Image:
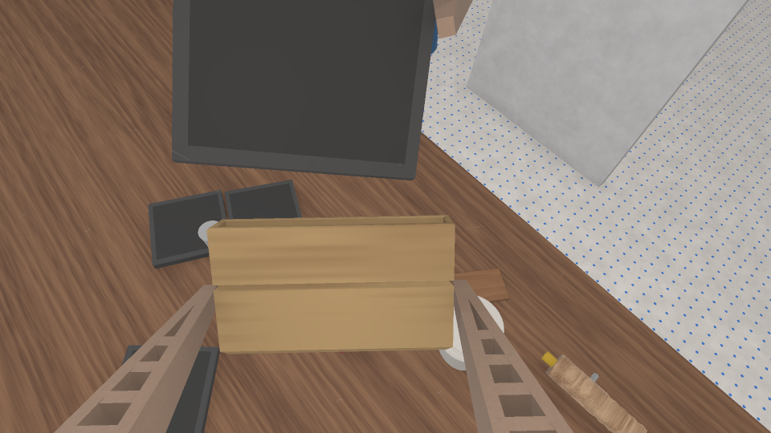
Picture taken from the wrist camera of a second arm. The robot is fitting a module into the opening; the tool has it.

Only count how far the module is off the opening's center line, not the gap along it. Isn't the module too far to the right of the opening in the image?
No
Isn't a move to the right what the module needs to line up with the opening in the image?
Yes
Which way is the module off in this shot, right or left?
It's off to the left.
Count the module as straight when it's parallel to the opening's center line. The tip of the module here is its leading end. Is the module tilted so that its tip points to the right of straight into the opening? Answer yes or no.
no
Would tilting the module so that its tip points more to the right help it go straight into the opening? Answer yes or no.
yes
